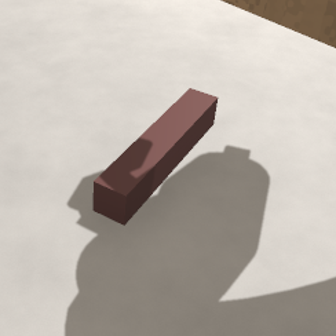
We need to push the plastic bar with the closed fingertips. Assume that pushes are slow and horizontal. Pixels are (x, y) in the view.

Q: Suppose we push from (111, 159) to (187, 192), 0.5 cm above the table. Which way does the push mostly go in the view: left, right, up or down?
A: right

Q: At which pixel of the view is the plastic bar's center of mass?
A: (160, 149)

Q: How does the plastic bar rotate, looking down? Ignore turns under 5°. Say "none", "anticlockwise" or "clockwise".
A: anticlockwise
